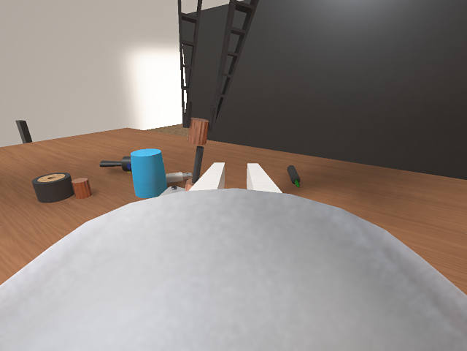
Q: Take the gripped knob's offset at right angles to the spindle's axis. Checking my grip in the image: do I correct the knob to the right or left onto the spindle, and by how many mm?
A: Right, 3.6 mm

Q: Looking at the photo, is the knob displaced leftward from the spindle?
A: Yes

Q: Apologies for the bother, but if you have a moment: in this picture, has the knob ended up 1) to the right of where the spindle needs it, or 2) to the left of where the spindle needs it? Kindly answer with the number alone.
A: 2
